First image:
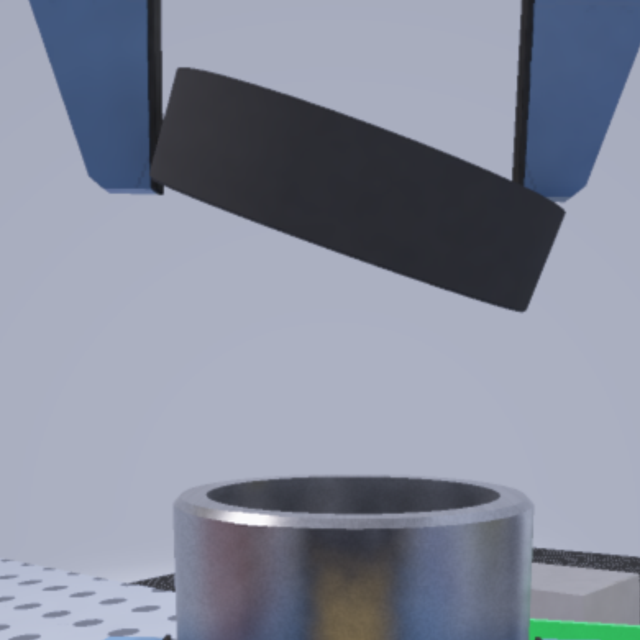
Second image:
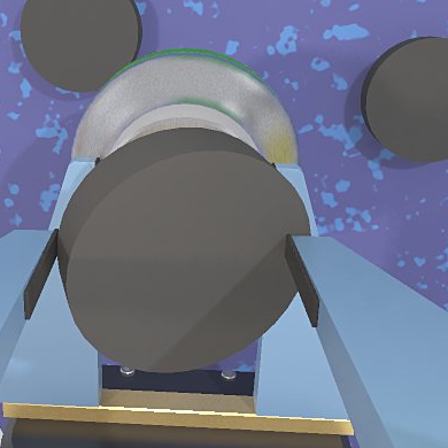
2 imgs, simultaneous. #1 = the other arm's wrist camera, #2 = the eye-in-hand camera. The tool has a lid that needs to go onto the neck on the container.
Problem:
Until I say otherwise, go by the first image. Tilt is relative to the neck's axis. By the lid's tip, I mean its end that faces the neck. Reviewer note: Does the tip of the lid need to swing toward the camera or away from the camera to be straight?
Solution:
The tip needs to swing 9.3° toward the camera.
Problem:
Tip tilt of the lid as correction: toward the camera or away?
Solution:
As correction, the tip should be tilted 9.3° toward the camera.
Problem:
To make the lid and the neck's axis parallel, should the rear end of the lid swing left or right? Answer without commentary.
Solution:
left
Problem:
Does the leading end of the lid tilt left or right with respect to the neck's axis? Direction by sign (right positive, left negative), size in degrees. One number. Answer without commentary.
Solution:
-19.0
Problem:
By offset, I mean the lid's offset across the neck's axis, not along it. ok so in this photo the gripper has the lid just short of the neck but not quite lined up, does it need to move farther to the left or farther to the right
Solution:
farther to the right
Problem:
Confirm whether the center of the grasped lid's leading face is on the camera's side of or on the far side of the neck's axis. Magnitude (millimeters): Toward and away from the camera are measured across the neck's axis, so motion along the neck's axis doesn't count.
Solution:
far side, 2.8 mm
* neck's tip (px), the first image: [352, 492]
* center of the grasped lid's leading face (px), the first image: [340, 245]
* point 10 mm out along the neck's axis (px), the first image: [353, 405]
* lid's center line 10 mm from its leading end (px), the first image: [370, 156]
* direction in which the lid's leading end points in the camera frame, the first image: [-0.32, 0.89, 0.31]
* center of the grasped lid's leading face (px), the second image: [174, 238]
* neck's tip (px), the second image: [183, 205]
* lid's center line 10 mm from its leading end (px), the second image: [192, 266]
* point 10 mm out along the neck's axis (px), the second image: [183, 220]
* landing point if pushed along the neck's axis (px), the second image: [177, 193]
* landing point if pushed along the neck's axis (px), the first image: [340, 489]
